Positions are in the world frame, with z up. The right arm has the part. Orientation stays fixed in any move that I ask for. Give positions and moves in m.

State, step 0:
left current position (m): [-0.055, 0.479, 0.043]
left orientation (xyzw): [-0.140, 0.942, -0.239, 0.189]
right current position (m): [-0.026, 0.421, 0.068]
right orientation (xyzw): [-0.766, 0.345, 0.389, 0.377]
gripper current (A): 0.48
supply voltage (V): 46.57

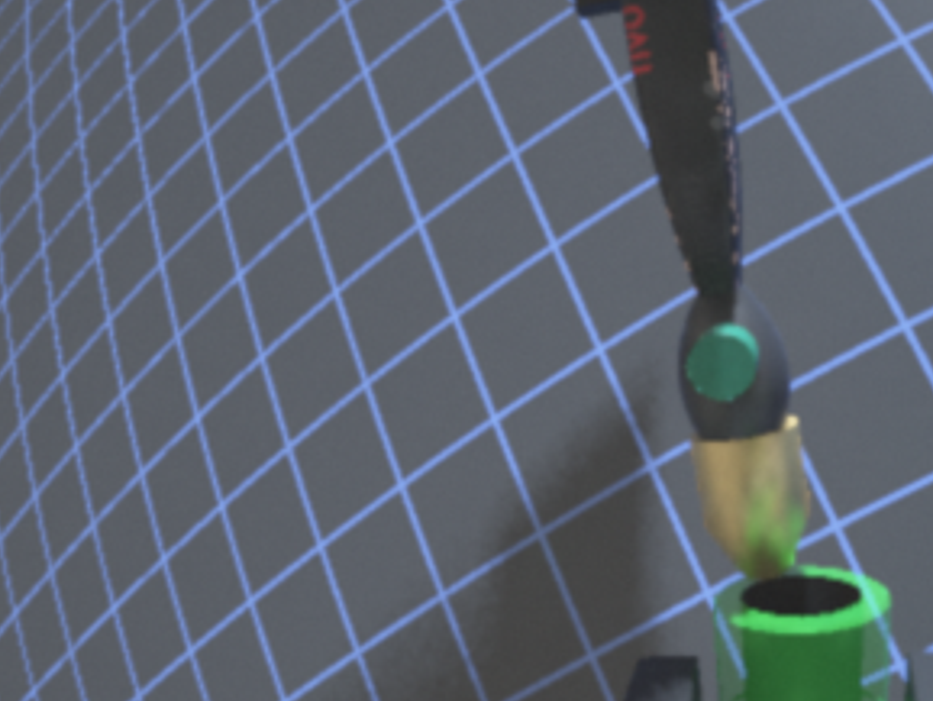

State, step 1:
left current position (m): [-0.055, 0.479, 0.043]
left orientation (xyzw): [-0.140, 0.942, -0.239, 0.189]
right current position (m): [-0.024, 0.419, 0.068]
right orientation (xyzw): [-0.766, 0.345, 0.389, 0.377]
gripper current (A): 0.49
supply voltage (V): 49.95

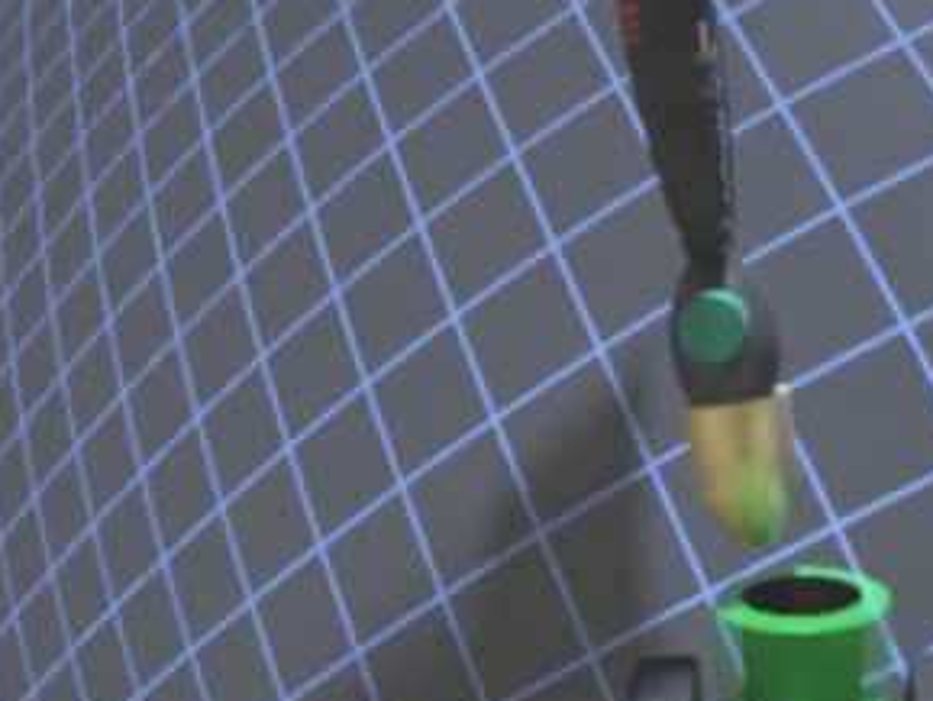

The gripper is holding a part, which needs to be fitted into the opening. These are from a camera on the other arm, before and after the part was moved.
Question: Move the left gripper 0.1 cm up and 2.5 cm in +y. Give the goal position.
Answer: [-0.055, 0.504, 0.044]
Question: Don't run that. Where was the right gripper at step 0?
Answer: [-0.026, 0.421, 0.068]
